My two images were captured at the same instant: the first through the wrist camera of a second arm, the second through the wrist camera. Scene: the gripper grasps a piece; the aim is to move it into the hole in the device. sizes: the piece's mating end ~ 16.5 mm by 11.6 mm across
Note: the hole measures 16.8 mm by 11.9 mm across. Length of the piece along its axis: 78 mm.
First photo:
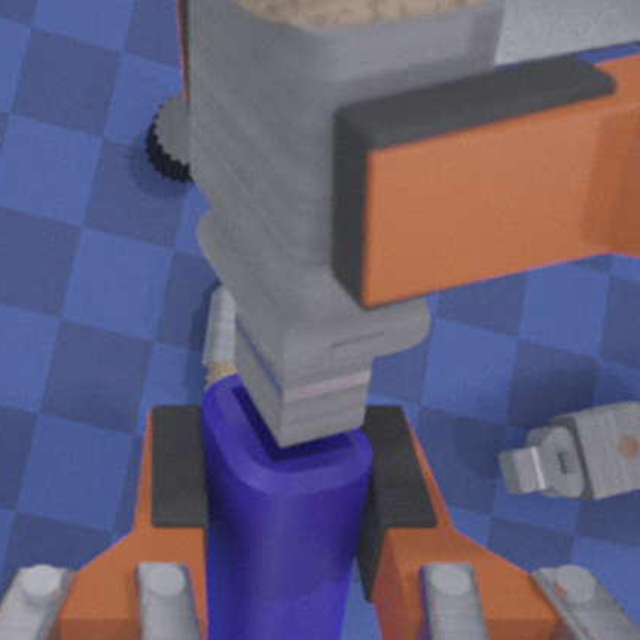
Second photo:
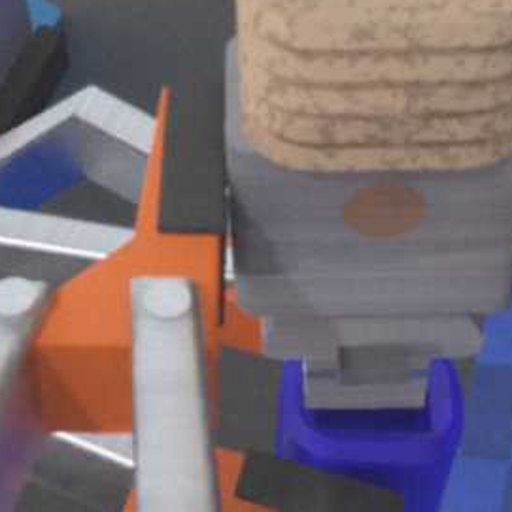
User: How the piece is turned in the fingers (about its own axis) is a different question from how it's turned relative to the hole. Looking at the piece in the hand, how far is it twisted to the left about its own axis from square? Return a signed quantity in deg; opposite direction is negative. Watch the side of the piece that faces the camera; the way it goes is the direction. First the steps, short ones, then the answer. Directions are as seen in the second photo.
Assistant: Across its leading end, its midline runs from [306, 374] to [415, 372]
Square in the fingers, that would run from [306, 374] to [415, 372]
So it's rolled about 0°
Answer: 0
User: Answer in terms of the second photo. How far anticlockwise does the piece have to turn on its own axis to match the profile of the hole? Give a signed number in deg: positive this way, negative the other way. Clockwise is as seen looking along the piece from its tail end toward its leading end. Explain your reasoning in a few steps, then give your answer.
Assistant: Across its leading end, its midline runs from [306, 374] to [415, 372]
Matched to the hole, that would run from [306, 372] to [415, 373]
So it's rolled about 1° anticlockwise
Answer: -1
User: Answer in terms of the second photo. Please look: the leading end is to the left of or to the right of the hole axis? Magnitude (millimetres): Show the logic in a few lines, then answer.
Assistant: Leading end at [361, 373], hole at [371, 392]
Gap along the axis ≈ 4.8 mm
Pushed straight in, it lands at [358, 390]
Its miss has a component of 13.3 px to the left
Scale that way ≈ 6.94 px/mm
Offset = 13.3 / 6.94 = 1.9 mm
Answer: 1.9 mm left
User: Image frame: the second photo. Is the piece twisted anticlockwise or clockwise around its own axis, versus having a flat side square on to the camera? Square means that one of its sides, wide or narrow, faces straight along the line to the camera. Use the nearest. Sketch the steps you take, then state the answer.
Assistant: Across its leading end, its midline runs from [306, 374] to [415, 372]
Square to the camera, that would run from [306, 367] to [416, 379]
So it's rolled about 8° anticlockwise
Answer: anticlockwise
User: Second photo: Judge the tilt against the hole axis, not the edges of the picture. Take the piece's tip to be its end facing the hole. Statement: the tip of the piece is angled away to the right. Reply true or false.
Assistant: true
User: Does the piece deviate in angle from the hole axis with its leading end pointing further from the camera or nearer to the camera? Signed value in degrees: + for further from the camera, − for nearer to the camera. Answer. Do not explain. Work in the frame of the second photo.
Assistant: -2
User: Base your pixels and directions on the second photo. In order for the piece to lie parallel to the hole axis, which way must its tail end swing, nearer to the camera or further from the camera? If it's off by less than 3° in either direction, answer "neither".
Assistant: neither
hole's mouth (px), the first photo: [289, 416]
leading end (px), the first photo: [295, 398]
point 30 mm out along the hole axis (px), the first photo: [307, 228]
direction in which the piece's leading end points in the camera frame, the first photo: [0.04, 0.77, 0.64]
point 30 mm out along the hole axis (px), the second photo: [393, 275]
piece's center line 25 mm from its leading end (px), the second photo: [367, 266]
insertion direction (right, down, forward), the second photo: [-0.01, 0.73, 0.68]
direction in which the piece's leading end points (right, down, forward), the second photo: [0.04, 0.76, 0.65]
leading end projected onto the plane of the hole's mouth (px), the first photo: [292, 424]
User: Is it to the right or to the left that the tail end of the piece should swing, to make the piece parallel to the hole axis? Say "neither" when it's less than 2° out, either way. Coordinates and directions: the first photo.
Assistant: neither
